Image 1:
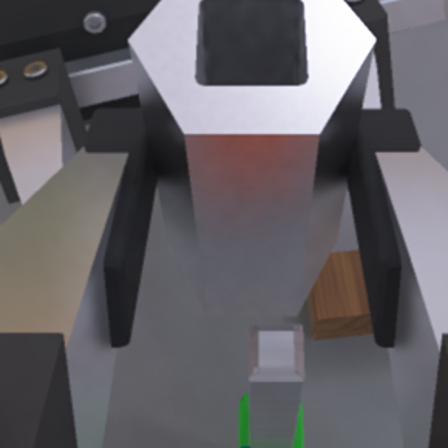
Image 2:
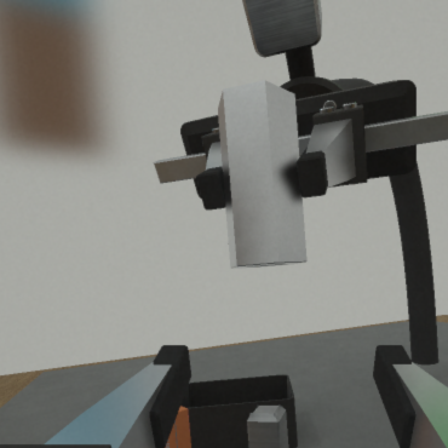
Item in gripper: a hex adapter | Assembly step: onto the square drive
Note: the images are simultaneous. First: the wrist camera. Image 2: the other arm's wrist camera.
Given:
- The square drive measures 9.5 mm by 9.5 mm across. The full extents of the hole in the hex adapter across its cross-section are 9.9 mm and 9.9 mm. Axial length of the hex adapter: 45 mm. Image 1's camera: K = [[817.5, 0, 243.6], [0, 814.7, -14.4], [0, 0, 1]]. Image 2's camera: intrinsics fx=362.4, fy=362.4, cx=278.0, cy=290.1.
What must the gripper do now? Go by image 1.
Shift the hex adapter 4.1 mm right and 1.2 mm towards the camera. Then slide it straight on.
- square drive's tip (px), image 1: (276, 348)
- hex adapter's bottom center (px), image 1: (252, 242)
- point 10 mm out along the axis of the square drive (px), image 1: (277, 329)
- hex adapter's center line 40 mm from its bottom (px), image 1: (251, 71)
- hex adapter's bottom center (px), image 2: (267, 265)
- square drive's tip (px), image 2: (266, 409)
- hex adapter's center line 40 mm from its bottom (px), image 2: (256, 120)
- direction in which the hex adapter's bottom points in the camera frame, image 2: [0.08, 1.00, 0.04]
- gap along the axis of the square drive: 41.5 mm
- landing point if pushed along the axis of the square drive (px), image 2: (278, 411)
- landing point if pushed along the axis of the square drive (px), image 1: (252, 340)
